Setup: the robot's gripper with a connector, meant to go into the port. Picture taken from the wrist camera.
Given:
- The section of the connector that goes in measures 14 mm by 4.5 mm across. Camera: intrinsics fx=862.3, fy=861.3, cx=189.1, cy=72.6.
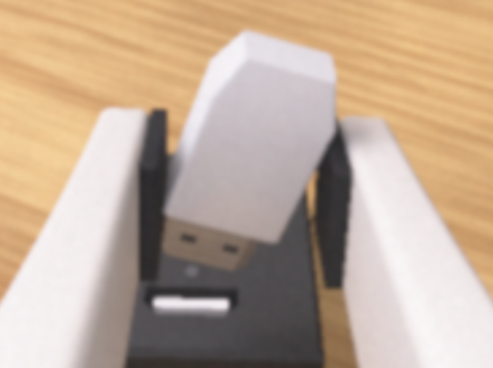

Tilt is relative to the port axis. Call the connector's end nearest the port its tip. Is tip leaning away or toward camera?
toward

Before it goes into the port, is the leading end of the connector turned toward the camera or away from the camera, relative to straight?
toward

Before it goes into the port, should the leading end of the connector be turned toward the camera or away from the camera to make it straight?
away

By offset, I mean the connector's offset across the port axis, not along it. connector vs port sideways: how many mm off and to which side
1 mm, right

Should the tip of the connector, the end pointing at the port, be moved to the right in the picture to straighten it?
Yes
